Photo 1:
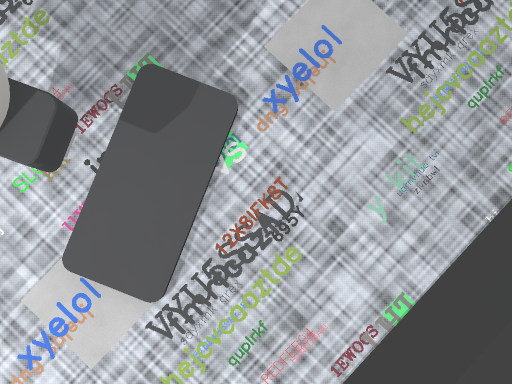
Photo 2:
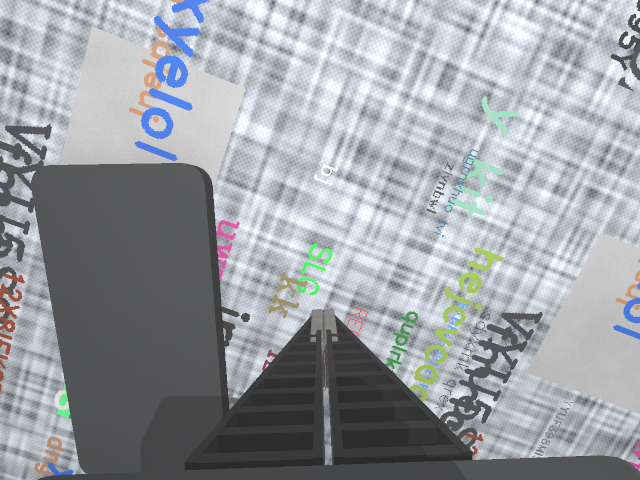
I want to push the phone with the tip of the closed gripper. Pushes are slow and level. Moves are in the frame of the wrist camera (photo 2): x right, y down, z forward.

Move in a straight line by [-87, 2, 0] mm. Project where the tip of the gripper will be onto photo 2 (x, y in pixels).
[140, 330]

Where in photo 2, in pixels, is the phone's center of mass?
[142, 330]

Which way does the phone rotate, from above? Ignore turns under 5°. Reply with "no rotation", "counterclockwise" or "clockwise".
no rotation
